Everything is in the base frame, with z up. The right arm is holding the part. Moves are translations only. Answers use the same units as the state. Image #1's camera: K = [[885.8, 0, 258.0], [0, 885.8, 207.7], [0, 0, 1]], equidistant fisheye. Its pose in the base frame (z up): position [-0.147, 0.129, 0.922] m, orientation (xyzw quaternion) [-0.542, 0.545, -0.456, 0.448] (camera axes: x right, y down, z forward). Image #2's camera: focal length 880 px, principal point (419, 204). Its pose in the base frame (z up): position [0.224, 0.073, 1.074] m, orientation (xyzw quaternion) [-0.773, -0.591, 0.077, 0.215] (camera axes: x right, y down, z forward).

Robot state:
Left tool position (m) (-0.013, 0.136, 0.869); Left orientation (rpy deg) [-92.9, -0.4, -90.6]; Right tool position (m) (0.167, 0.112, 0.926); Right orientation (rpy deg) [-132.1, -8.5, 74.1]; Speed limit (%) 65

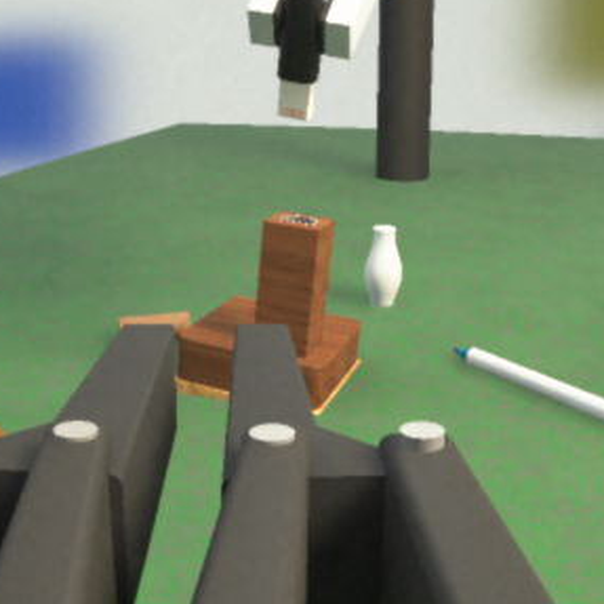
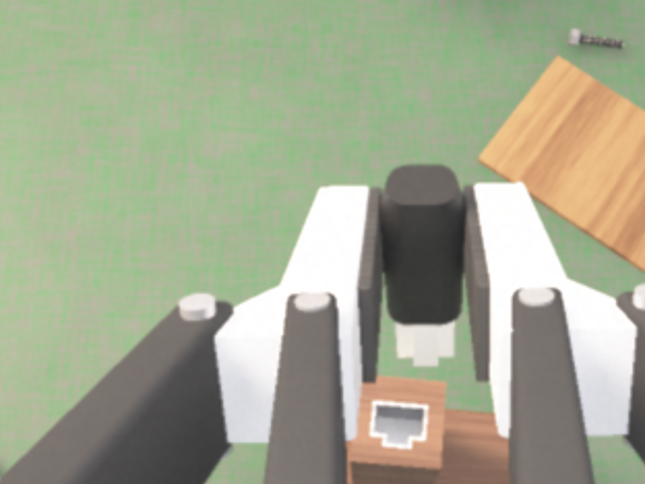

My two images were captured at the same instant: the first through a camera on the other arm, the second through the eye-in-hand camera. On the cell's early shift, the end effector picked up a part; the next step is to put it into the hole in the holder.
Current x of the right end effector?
0.167
